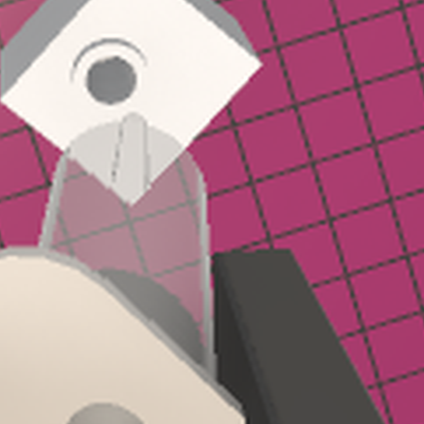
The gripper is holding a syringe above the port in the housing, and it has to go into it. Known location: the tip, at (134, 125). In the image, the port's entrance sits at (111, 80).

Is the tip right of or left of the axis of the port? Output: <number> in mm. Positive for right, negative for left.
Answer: 2.1

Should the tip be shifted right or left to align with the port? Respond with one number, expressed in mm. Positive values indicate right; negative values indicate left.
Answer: -2.1

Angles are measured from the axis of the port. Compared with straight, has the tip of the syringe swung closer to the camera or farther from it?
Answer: farther

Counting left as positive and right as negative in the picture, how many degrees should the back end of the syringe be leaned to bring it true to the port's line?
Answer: -10°

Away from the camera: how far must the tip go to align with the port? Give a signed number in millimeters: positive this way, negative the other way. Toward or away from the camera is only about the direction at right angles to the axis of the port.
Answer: -2.7

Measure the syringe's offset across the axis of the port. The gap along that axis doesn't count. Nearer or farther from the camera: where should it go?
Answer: nearer

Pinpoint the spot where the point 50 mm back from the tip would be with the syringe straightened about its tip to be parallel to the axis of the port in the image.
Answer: (195, 357)

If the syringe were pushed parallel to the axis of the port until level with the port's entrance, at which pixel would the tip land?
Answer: (125, 90)
